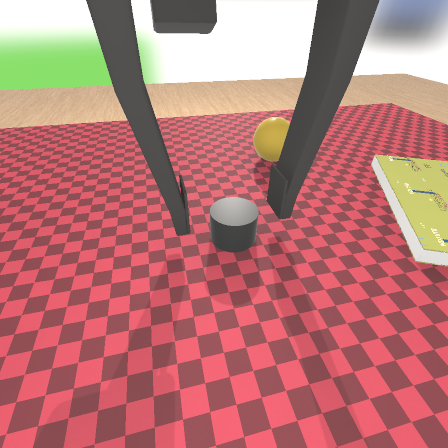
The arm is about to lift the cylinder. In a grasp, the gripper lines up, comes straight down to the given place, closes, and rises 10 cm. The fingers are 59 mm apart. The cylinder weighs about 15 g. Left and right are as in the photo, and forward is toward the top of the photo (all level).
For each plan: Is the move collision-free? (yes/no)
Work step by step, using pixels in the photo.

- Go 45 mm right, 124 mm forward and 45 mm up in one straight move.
Path of the gripper's tip: (231, 216) to (278, 96)
Height above the table: 14 mm to 59 mm
Nothing is in the way.
Answer: yes
